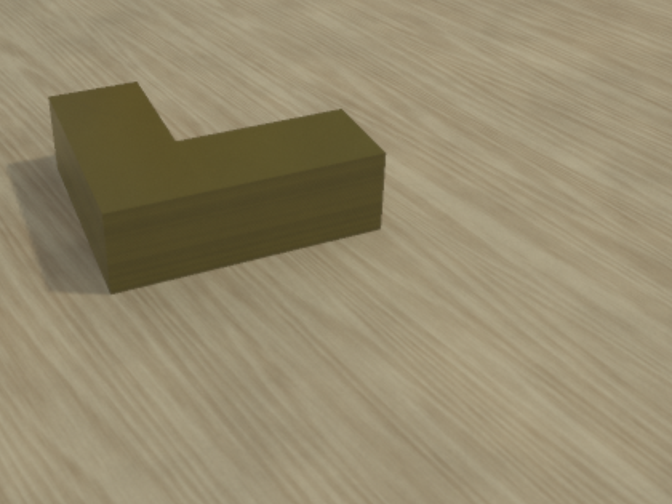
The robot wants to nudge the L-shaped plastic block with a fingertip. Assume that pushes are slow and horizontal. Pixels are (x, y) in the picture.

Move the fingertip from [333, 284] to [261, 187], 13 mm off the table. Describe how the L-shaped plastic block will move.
It slides, and turns counterclockwise by about 15° (seen from above).
